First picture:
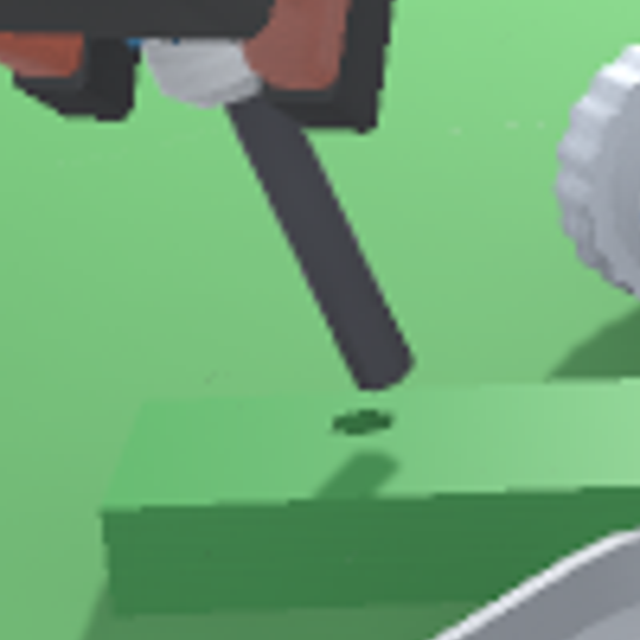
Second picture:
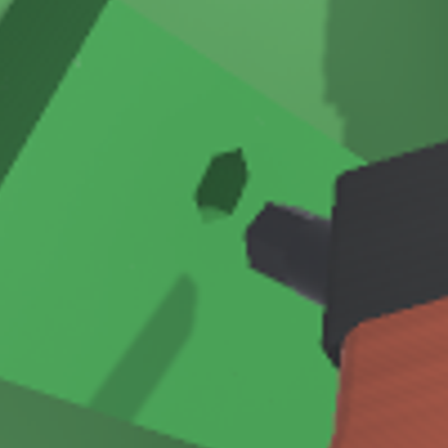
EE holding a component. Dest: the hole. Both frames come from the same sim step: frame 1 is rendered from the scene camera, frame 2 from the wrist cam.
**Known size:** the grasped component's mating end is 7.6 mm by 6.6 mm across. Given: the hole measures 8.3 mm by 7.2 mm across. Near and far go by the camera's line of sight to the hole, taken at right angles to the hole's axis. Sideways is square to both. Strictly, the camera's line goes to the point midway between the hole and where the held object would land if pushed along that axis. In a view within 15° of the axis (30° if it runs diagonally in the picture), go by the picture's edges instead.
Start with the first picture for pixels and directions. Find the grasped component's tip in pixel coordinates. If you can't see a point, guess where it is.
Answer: [387, 379]

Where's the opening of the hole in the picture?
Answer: [362, 422]

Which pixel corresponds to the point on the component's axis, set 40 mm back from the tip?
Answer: [248, 84]

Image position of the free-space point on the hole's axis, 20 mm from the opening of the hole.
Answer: [346, 266]

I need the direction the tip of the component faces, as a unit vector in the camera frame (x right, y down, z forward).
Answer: [0.40, 0.84, 0.37]

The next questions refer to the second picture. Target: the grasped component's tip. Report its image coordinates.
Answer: [271, 235]

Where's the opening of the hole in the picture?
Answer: [222, 185]

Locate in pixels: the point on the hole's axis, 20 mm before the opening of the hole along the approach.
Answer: [352, 238]

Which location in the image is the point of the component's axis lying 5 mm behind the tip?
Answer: [293, 245]

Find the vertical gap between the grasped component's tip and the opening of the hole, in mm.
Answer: 6 mm

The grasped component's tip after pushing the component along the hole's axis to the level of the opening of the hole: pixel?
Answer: [231, 218]

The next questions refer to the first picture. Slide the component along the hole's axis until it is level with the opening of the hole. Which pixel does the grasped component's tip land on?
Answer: [393, 429]

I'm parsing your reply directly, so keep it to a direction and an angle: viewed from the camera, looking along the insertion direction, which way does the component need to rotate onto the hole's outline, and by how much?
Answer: counterclockwise 16°

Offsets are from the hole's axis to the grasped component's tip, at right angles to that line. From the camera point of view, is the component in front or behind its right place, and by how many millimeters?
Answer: In front, 3 mm

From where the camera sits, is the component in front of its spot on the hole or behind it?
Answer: in front

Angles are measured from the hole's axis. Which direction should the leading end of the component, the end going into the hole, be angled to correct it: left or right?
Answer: left

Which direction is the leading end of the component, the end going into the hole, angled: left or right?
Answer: right

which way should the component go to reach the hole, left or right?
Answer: left

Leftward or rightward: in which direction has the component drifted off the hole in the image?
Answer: Rightward

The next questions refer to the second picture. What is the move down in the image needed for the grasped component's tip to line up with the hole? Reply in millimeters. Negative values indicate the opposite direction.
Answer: -3
